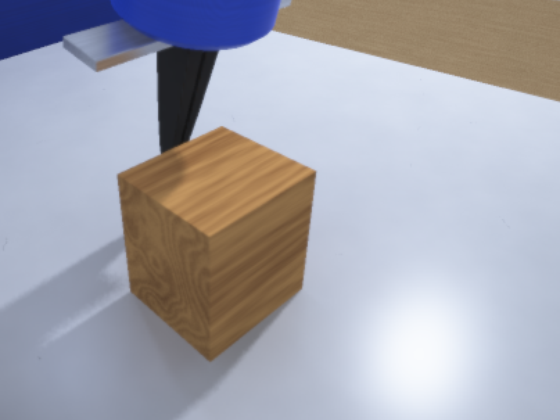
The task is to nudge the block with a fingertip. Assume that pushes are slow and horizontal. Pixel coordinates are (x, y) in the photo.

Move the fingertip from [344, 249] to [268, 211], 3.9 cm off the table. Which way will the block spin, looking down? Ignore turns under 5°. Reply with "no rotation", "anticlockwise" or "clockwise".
anticlockwise
